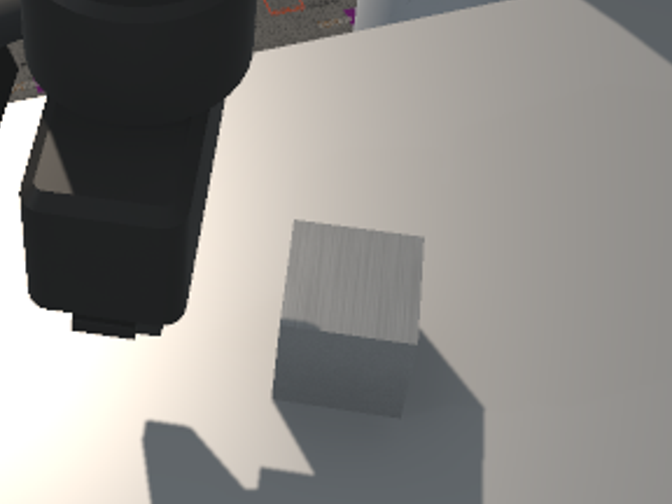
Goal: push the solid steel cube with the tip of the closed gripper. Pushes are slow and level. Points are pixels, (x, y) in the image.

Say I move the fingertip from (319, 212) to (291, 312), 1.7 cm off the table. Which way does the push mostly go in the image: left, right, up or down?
down

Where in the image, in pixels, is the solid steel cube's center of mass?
(347, 318)

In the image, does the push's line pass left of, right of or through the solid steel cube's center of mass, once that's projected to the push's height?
Left of it

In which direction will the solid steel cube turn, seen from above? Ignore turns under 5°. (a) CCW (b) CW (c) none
a
